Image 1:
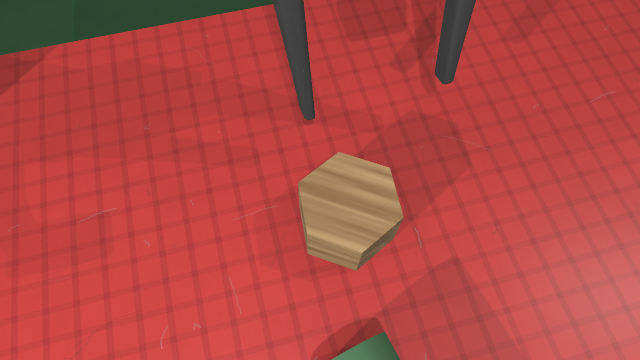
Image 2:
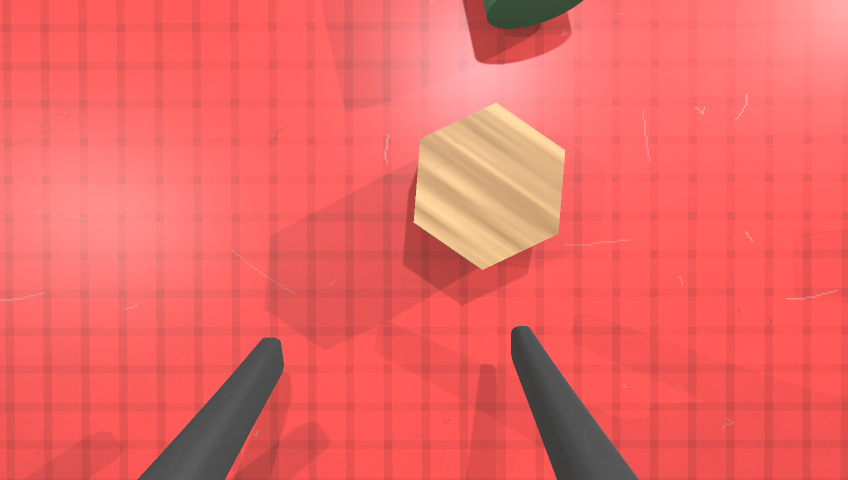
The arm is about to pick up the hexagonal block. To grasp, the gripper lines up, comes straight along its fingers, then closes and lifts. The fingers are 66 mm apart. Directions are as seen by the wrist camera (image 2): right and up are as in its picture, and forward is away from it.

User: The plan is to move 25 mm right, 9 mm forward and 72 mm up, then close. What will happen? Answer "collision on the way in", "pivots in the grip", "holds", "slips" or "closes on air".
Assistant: slips

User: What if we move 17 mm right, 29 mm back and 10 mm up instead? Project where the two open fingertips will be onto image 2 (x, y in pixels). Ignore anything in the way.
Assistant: (319, 343) and (612, 329)
